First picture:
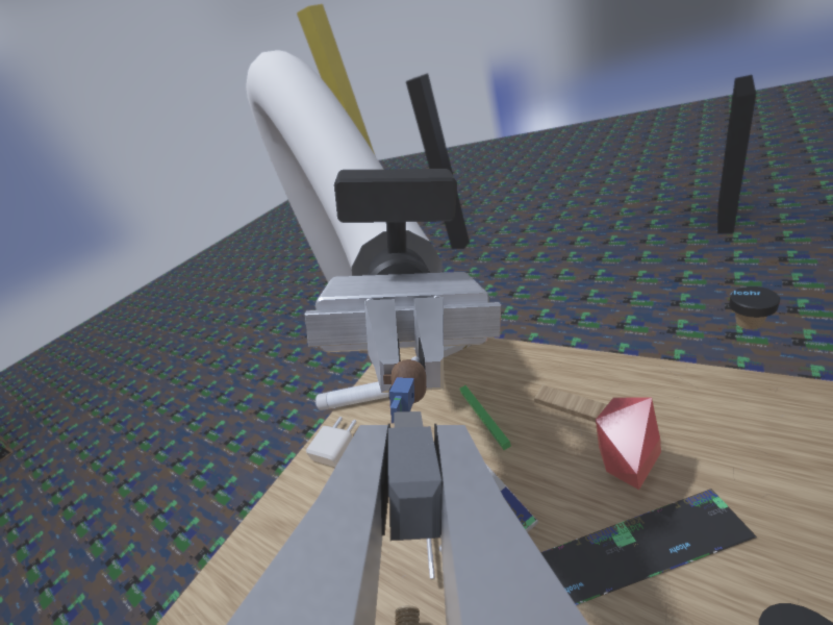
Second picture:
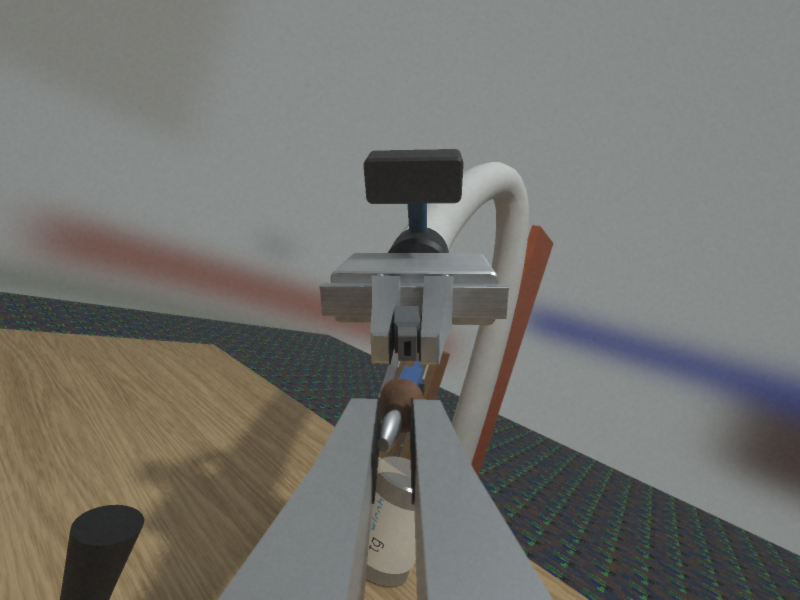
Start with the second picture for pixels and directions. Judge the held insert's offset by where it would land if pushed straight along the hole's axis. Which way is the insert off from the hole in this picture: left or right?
right

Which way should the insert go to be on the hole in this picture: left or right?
left

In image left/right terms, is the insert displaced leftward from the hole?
No

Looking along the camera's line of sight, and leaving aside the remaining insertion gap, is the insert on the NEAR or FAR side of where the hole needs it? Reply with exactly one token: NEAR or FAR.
FAR

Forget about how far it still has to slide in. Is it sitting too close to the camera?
No

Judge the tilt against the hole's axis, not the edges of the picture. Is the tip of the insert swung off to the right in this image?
Yes.

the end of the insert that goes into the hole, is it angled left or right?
right

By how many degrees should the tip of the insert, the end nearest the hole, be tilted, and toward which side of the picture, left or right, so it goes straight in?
14° to the left
